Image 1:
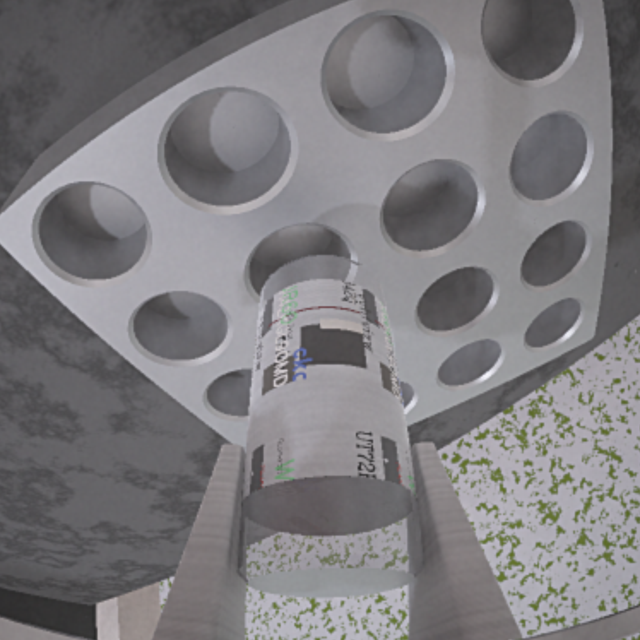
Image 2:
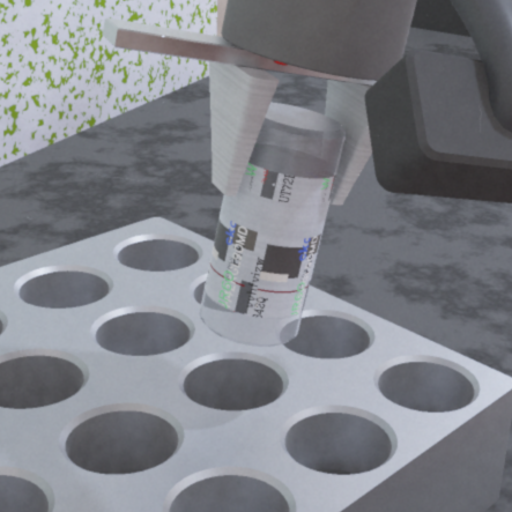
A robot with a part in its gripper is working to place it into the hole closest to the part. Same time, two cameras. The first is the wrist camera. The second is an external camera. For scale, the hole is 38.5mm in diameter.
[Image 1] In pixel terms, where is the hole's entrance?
(301, 272)

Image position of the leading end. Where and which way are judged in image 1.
(322, 300)

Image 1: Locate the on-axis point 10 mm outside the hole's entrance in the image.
(306, 289)

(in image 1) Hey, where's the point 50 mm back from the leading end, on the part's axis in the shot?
(327, 453)

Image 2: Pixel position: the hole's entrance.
(233, 379)

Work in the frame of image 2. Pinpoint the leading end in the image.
(248, 325)

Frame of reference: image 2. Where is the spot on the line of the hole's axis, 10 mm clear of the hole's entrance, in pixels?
(234, 357)

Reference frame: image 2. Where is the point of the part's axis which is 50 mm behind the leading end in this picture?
(277, 197)

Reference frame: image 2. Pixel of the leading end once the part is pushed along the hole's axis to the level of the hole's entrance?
(245, 398)

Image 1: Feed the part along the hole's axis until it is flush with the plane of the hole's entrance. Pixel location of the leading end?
(302, 241)

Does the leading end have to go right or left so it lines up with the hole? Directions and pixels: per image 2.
Left

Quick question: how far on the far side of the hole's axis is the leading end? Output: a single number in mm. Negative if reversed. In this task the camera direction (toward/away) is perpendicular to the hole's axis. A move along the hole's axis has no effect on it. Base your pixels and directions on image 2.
-12.9

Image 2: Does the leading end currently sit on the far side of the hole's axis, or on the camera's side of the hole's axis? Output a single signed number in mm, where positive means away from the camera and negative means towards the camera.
-12.9

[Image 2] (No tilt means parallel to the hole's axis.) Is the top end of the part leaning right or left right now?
Right

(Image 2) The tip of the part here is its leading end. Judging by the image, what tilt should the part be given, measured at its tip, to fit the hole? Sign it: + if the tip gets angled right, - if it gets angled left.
10°

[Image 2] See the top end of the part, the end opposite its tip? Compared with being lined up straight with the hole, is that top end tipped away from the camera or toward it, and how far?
Away from the camera, 5 degrees.

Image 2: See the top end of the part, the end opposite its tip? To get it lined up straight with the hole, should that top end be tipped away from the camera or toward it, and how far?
Toward the camera, 5 degrees.
